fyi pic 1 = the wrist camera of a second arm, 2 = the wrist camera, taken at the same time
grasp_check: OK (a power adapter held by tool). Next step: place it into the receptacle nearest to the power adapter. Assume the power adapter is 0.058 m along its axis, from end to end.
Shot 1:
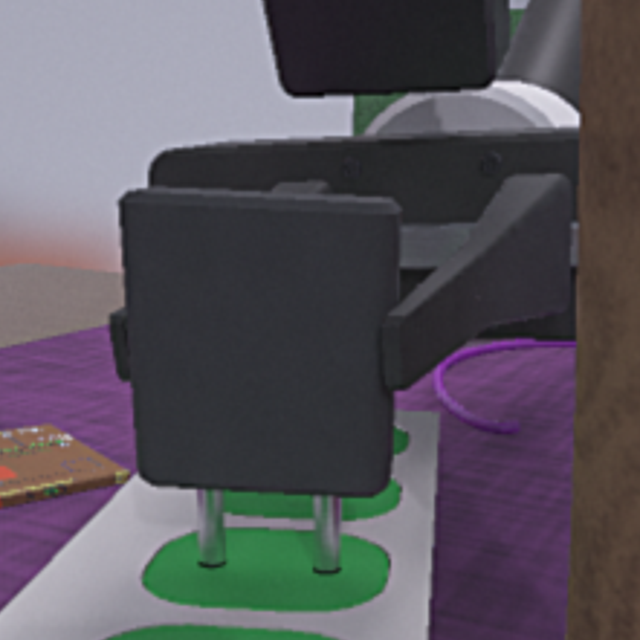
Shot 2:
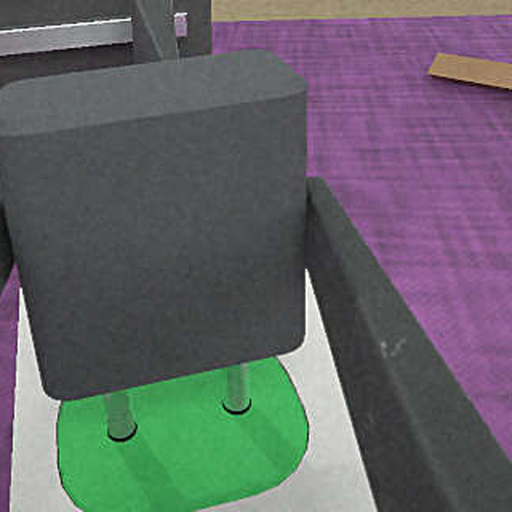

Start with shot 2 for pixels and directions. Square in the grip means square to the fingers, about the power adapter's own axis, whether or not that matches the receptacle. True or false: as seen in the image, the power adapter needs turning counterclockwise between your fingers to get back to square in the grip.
False
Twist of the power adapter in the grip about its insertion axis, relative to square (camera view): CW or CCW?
CCW
